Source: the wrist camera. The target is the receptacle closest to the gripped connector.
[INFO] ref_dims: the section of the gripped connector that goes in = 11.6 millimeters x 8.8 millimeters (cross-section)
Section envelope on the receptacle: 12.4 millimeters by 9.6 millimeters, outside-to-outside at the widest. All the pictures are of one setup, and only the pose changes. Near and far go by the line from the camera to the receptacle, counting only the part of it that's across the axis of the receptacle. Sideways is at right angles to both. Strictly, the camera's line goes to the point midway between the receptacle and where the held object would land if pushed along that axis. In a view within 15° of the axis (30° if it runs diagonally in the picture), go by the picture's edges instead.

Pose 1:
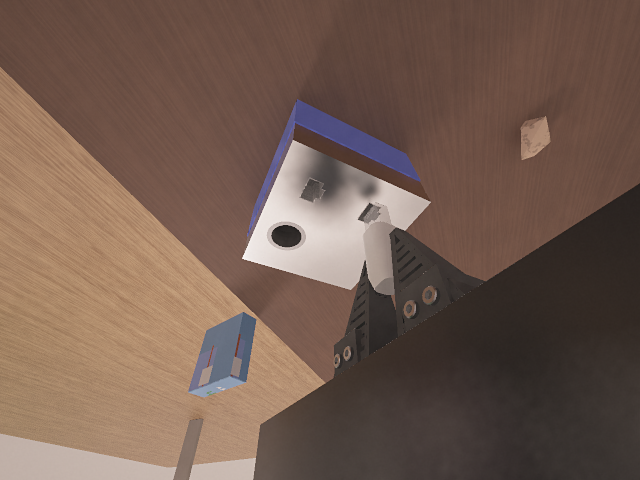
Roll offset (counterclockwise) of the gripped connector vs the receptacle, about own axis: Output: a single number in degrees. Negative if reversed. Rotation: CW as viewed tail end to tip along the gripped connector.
1

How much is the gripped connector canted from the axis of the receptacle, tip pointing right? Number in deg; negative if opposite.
2

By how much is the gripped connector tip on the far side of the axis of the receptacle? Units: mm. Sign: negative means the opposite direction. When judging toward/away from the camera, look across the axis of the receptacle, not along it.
-7.5

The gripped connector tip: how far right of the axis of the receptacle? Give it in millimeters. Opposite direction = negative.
3.2

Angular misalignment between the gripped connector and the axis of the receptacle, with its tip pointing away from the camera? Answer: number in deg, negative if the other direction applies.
-2
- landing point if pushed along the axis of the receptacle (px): [372, 201]
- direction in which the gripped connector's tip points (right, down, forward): [0.00, -0.72, 0.69]
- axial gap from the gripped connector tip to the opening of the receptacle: 9.3 mm

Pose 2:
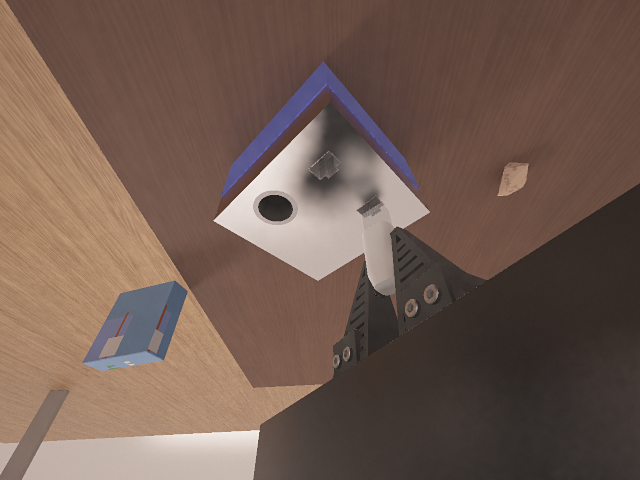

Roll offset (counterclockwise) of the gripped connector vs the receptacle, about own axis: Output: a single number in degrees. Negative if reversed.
-1

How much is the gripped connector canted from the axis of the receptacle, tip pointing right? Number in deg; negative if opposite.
2

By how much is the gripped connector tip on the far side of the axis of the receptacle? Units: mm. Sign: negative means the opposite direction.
-1.0

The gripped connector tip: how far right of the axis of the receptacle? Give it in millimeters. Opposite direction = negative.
1.7
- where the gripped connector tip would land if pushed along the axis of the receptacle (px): [373, 205]
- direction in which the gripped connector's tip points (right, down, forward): [0.00, -0.72, 0.69]
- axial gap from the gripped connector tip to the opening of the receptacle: 5.7 mm

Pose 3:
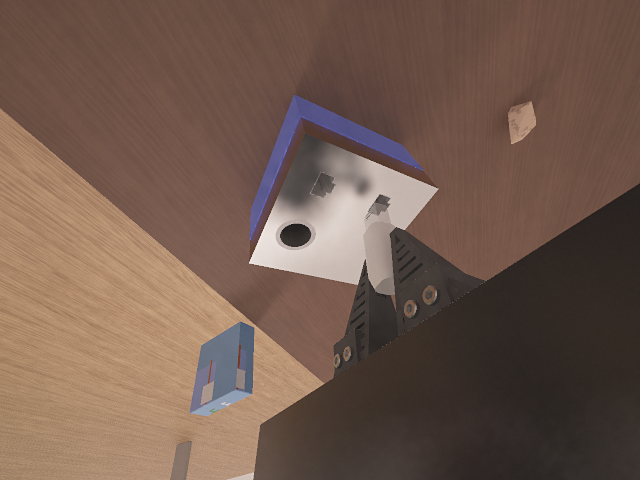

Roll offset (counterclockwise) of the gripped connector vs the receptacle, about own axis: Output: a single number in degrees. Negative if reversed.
6

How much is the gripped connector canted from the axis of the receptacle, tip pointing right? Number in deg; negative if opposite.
9

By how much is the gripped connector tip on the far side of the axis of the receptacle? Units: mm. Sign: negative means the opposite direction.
-6.5

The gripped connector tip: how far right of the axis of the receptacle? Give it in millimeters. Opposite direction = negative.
-3.4
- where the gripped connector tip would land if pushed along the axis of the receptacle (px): [368, 199]
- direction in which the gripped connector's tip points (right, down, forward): [0.00, -0.72, 0.69]
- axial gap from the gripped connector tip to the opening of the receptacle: 11.1 mm
